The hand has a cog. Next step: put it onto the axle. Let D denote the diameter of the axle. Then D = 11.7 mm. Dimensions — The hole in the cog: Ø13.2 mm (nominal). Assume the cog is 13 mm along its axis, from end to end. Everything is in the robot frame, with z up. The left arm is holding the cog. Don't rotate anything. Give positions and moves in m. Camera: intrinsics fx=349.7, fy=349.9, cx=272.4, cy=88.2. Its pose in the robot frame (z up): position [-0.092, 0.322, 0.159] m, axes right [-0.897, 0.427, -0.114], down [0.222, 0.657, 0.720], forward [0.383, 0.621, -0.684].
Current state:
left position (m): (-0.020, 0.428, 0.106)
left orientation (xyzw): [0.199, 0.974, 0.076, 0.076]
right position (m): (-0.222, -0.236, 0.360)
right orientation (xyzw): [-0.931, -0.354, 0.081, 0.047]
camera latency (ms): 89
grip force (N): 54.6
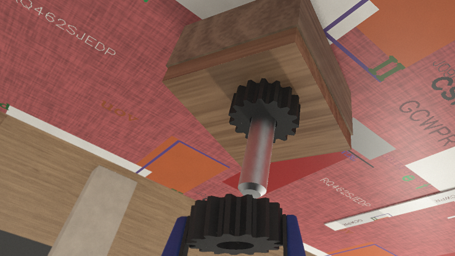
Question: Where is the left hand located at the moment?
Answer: (-0.020, 0.428, 0.106)
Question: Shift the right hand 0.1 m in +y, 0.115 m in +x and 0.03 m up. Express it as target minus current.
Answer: (0.115, 0.100, 0.030)
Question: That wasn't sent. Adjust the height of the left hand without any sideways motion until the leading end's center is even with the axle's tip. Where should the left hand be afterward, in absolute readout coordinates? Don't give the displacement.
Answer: (-0.020, 0.428, 0.097)
